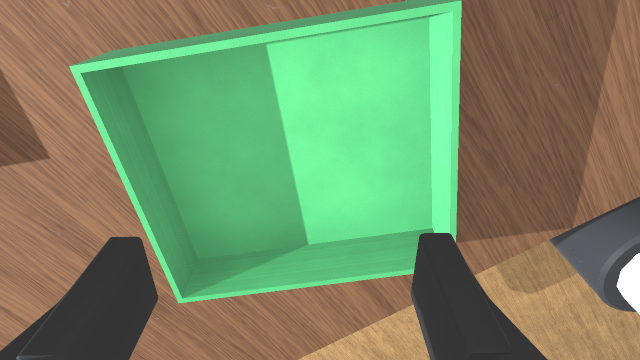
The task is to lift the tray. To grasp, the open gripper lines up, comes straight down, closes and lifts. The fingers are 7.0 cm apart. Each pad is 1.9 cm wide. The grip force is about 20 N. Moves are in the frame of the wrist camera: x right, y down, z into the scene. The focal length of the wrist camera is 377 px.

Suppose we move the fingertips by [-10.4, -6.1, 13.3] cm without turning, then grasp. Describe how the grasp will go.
It's held firmly, and lifts cleanly.

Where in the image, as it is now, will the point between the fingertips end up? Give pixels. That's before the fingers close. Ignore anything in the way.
[135, 119]

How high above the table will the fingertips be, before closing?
1.3 cm
